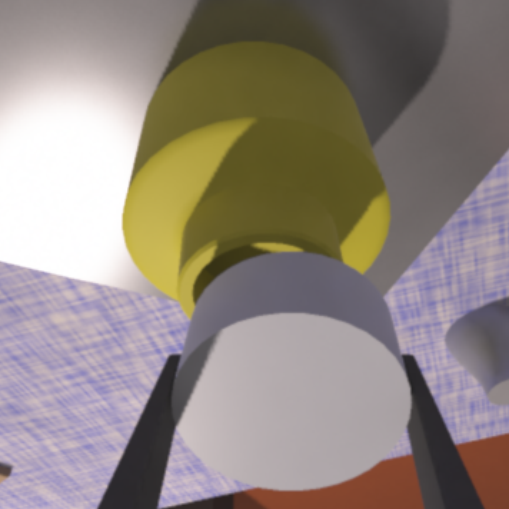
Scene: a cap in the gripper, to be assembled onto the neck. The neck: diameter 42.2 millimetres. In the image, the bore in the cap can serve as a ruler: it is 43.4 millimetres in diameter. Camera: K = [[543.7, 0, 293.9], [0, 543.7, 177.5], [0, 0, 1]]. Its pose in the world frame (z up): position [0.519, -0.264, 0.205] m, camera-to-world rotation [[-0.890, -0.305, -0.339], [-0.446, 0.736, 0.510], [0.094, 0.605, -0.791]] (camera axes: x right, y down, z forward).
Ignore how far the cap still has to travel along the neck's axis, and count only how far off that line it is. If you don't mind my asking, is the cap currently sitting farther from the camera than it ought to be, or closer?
farther
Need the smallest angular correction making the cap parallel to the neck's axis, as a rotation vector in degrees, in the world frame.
[-10, -11, 0]
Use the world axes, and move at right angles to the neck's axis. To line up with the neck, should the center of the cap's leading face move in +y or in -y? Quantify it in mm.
+y, 2 mm
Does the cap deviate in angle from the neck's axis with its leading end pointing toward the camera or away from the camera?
away
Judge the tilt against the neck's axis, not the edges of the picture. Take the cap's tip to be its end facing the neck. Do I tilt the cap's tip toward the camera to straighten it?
Yes.
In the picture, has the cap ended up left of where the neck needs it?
No
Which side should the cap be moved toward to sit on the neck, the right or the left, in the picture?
left
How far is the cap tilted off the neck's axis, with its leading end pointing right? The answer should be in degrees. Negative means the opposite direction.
5
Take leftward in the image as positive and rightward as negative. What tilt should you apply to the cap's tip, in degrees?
5°
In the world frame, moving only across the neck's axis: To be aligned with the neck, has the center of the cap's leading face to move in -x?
no
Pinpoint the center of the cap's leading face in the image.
[291, 337]
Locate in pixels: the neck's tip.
[263, 293]
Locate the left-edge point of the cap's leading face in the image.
[190, 342]
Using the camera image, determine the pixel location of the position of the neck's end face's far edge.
[268, 342]
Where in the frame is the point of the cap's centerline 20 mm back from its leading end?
[291, 406]
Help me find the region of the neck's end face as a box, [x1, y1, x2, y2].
[180, 233, 343, 343]
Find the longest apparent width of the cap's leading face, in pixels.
203 px
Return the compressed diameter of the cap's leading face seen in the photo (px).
160 px
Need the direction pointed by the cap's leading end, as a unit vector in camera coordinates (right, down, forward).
[0.00, -0.41, 0.91]
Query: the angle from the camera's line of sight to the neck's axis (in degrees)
49 degrees
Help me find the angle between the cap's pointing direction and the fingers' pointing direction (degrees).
0 degrees
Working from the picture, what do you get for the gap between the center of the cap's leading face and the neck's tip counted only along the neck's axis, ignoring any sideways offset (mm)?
13 mm
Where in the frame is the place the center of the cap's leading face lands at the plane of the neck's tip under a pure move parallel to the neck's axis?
[287, 294]
